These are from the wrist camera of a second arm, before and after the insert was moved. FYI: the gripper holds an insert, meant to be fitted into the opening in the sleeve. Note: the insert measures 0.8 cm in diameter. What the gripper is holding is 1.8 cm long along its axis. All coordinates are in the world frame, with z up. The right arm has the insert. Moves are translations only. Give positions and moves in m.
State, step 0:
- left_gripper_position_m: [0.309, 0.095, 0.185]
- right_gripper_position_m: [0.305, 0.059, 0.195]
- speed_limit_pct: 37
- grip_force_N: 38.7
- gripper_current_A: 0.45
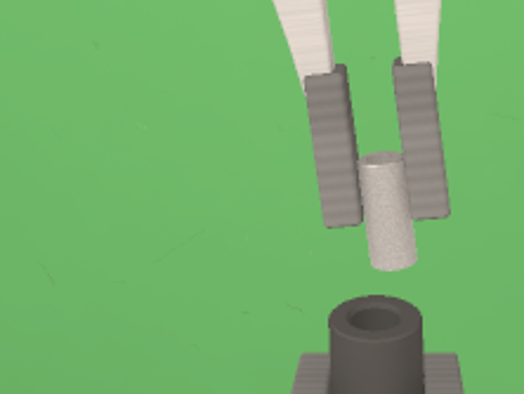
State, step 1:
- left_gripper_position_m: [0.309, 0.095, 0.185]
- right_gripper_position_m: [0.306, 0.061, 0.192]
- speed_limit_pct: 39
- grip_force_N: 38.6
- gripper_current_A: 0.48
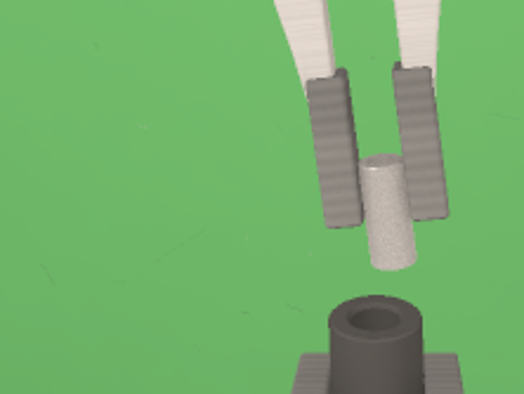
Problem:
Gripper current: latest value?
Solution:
0.48 A
